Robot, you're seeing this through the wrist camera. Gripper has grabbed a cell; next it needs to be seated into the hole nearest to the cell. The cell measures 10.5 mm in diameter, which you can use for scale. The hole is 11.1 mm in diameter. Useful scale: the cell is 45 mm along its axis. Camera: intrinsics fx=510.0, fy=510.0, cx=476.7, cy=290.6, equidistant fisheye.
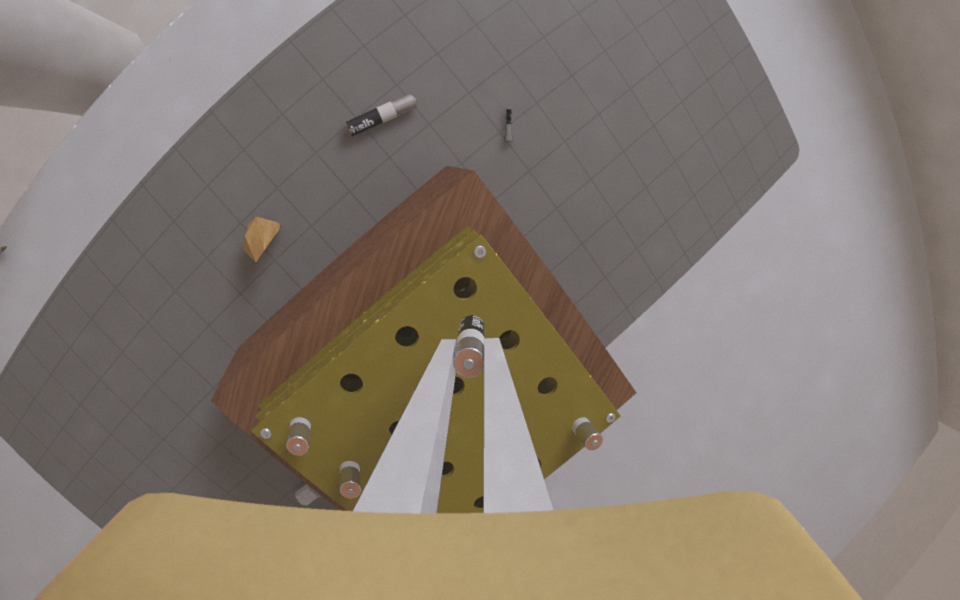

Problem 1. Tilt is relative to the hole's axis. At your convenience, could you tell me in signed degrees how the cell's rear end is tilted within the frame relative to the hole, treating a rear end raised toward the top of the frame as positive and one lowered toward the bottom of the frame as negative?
+4°

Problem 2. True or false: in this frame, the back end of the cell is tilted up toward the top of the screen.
True

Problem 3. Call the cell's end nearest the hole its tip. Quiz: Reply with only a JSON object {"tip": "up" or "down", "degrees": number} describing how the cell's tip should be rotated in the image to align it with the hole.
{"tip": "up", "degrees": 4}

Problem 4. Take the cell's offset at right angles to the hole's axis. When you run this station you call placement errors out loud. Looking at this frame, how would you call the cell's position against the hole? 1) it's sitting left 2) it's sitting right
1

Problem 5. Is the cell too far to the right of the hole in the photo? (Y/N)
N

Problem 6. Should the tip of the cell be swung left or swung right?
It should be swung left.

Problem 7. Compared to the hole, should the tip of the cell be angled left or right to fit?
Left.

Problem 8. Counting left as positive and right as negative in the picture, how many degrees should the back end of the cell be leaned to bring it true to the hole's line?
-14°

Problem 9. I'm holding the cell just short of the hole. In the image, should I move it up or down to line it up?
up
